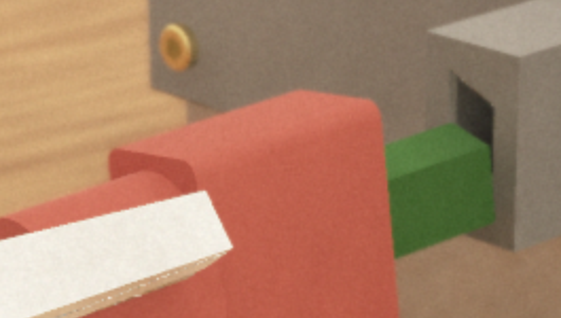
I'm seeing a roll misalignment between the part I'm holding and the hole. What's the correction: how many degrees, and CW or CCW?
7° CW

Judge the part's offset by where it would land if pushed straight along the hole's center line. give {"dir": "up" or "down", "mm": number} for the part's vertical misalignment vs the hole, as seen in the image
{"dir": "down", "mm": 2.9}

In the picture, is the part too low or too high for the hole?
It's too low in the picture.
